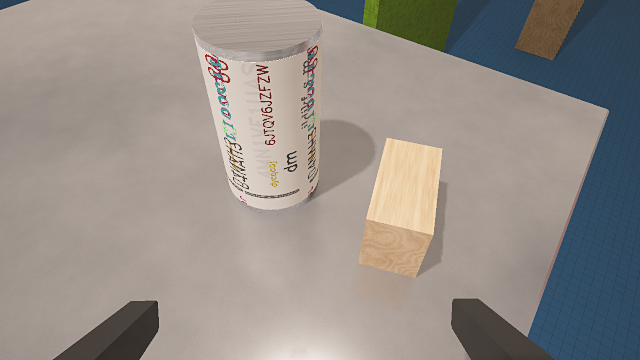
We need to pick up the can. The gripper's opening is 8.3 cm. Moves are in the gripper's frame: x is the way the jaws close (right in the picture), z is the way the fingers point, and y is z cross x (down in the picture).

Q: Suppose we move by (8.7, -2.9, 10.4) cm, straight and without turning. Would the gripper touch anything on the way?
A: No

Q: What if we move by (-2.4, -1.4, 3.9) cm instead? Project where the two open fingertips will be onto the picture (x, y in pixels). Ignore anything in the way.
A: (134, 230) and (354, 229)

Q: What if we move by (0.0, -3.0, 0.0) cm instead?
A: (152, 211) and (457, 210)
